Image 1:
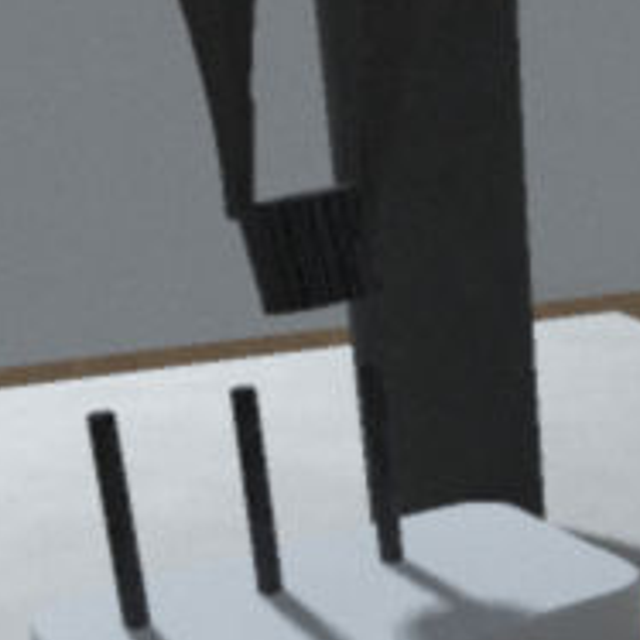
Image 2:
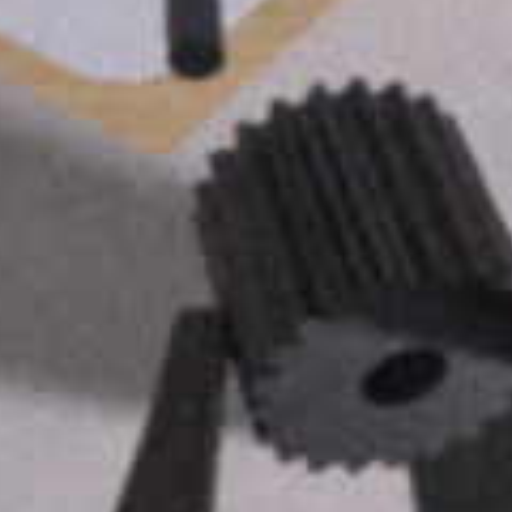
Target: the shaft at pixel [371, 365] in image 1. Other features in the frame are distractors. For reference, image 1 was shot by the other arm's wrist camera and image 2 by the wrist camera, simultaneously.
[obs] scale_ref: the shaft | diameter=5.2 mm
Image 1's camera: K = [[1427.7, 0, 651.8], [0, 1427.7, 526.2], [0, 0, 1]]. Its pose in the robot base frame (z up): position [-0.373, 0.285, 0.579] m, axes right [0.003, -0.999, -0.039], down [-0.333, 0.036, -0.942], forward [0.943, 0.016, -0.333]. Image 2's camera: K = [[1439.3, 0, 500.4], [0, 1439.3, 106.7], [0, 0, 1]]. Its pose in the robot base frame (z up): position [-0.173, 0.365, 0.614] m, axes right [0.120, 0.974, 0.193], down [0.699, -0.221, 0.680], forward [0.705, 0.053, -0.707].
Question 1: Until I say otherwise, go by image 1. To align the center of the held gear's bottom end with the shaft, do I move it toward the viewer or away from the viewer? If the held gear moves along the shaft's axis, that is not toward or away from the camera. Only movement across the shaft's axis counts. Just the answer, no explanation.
toward
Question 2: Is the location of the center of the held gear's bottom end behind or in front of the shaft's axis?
behind
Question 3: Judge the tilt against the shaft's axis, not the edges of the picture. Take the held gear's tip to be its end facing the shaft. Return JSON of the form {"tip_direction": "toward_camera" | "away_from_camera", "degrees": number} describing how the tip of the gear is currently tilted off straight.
{"tip_direction": "toward_camera", "degrees": 3.0}
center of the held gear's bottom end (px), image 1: [323, 300]
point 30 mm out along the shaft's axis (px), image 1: [355, 215]
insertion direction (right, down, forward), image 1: [0.04, 0.94, 0.33]
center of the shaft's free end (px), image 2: [196, 63]
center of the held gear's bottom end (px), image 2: [331, 184]
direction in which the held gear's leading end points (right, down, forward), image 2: [-0.34, -0.65, 0.68]
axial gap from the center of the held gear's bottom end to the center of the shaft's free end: 12.4 mm
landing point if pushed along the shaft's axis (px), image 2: [316, 88]
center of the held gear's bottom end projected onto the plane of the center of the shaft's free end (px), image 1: [330, 360]
